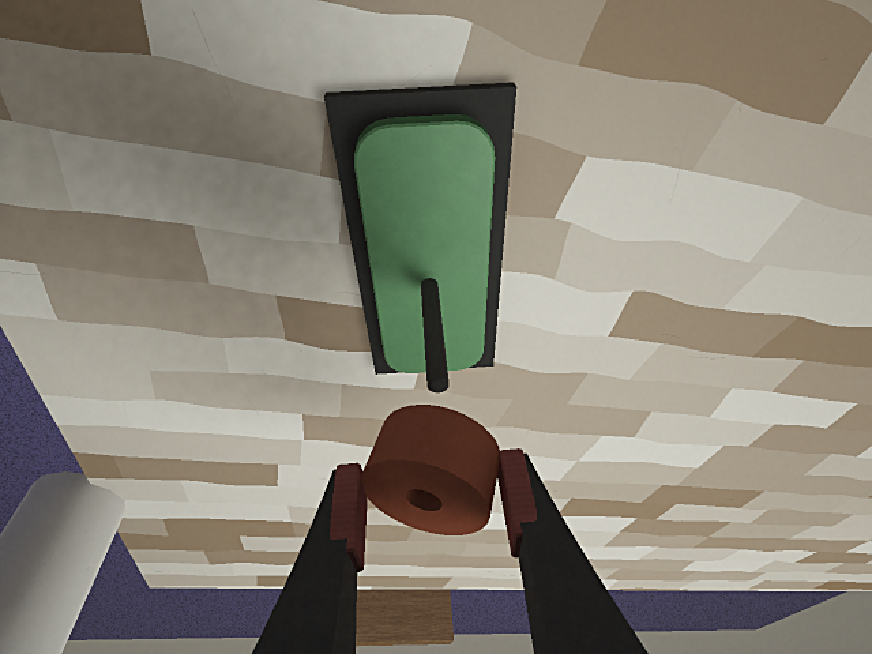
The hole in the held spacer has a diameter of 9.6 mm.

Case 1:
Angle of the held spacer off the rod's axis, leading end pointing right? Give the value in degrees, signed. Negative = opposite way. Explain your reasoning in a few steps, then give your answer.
Leading end at (440, 444)
10 mm back along its center line: (430, 476)
If it were straight, that would be at (443, 478)
The difference has a component of 12.0 px left
At about 3.84 px/mm, that's 12.0 / 3.84 = 3.1 mm
Its tail end leans asin(3.1 / 10) = 18° that way, so its leading end points right
So: 18
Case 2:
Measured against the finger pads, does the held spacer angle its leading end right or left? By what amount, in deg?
Right, 18 degrees
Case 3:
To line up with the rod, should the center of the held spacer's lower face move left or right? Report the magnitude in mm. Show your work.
Leading end at (440, 444), rod at (438, 386)
Gap along the axis ≈ 19.1 mm
Pushed straight on, it lands at (435, 390)
Its miss has a component of 2.8 px left
Scale that way ≈ 3.26 px/mm
Offset = 2.8 / 3.26 = 0.9 mm
So: Right, 0.9 mm
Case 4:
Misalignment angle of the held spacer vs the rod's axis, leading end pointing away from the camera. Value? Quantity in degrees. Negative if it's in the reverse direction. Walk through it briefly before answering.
Leading end at (440, 444)
10 mm back along its center line: (430, 476)
If it were straight, that would be at (443, 478)
The difference has a component of 1.0 px toward the camera
At about 1.95 px/mm, that's 1.0 / 1.95 = 0.5 mm
Its tail end leans asin(0.5 / 10) = 3° that way, so its leading end points away from the camera
So: 3
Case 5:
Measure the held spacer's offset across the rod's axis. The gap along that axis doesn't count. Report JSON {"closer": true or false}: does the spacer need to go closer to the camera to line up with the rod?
{"closer": true}
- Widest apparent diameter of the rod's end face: 19 px
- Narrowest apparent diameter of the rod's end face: 12 px
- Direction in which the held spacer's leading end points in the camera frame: [0.25, -0.63, 0.73]
